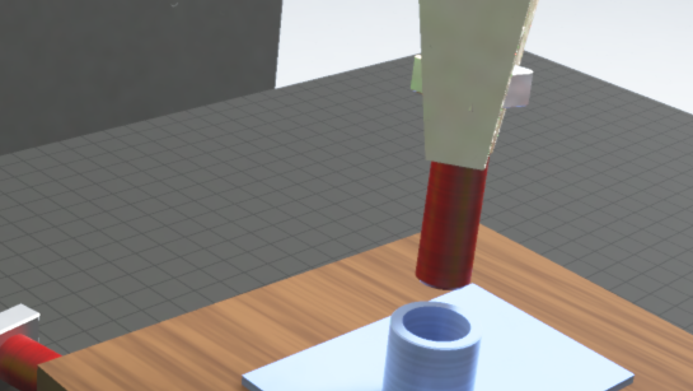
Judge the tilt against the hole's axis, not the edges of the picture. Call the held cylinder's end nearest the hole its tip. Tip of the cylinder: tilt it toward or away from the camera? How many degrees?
Away, 7.0°
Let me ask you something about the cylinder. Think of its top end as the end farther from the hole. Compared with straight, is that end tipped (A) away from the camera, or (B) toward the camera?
A
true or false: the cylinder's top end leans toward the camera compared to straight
false
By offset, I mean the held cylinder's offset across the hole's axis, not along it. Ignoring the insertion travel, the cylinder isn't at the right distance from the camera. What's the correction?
Bring it closer to the camera.
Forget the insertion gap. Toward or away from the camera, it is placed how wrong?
Too far away from the camera
